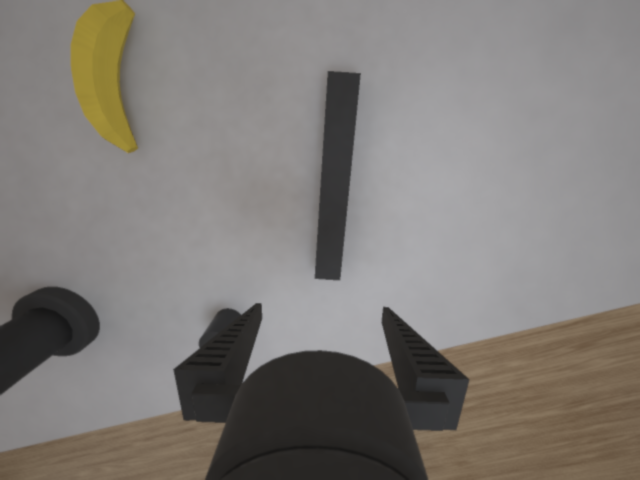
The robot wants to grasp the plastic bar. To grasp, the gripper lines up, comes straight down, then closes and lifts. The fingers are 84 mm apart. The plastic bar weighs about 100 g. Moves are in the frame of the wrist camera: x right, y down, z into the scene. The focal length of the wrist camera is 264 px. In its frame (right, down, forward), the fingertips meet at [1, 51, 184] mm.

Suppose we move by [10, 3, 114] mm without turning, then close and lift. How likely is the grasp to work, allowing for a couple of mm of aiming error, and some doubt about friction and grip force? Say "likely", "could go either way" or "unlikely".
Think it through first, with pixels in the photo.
Open fingertips: [293, 286] and [367, 288]
Their height above the table: 12 mm
Way in: clear.
Between the pads: nothing. They close 8 mm to the side of it.
Answer: unlikely
